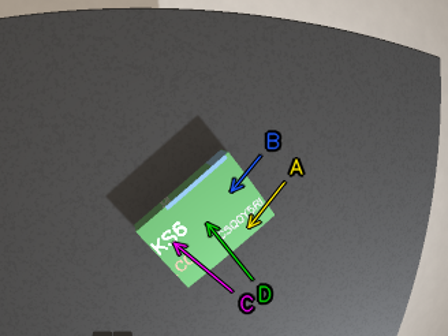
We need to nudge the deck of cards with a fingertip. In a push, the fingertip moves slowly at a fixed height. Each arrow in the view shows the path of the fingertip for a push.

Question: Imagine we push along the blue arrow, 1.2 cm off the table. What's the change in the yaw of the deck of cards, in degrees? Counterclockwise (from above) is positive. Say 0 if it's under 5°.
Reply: 0
